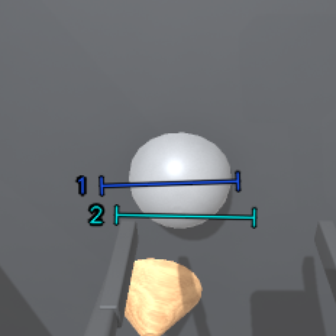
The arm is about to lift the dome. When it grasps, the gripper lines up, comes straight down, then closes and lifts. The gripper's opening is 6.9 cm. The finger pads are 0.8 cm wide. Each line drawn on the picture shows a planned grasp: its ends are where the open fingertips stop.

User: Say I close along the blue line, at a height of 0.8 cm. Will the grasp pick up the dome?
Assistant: Yes
